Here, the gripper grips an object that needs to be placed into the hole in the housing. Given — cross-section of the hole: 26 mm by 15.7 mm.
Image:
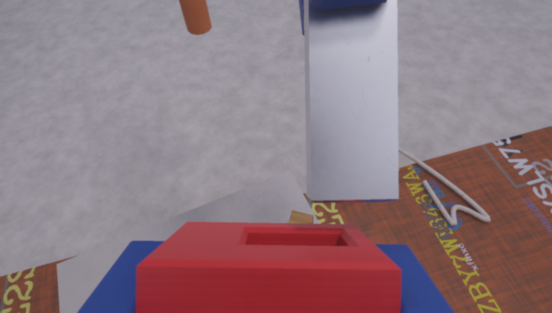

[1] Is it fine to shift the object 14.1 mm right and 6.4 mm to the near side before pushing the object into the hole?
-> Not yet. That move goes the wrong way. Tilt the object's rear end 2 degrees right, pivoting on its tip. Move the object 14.1 mm left and 6.4 mm to the near side. Then slide it straight in.

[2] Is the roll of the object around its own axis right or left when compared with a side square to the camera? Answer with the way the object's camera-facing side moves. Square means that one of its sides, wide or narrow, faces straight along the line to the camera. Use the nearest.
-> Right

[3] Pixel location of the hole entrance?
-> (296, 235)

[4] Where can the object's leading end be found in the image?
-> (349, 199)

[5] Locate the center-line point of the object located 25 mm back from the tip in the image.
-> (348, 107)

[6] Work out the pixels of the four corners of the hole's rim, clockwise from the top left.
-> (248, 227), (339, 229), (352, 244), (244, 243)

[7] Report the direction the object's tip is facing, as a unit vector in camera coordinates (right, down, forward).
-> [0.02, 1.00, 0.03]

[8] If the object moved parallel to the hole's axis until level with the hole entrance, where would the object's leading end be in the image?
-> (349, 232)
